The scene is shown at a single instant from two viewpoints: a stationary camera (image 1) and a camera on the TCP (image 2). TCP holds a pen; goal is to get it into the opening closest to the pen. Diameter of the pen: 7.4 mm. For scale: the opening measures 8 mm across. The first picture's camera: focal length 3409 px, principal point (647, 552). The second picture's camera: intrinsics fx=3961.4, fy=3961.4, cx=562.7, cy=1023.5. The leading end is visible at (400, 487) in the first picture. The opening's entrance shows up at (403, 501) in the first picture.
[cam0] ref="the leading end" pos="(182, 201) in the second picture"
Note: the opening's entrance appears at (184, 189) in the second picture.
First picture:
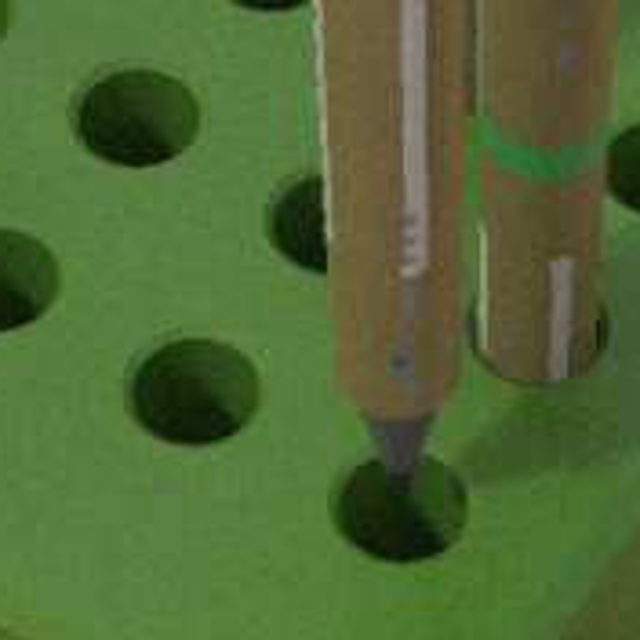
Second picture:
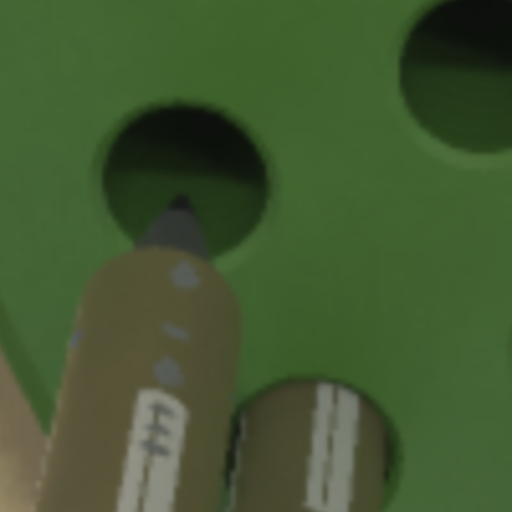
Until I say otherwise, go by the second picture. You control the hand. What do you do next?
It's lined up and straight, so push it straight in.
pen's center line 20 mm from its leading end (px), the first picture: (396, 296)
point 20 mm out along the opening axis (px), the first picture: (397, 315)
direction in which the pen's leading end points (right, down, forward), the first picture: [-0.05, 0.51, 0.86]
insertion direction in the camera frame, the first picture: [-0.05, 0.51, 0.86]
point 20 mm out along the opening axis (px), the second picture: (149, 374)
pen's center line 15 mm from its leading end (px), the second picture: (157, 340)
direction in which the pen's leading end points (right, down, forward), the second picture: [0.00, -0.58, 0.81]
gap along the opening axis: 2 mm
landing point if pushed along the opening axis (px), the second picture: (185, 187)
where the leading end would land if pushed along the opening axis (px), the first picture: (401, 502)
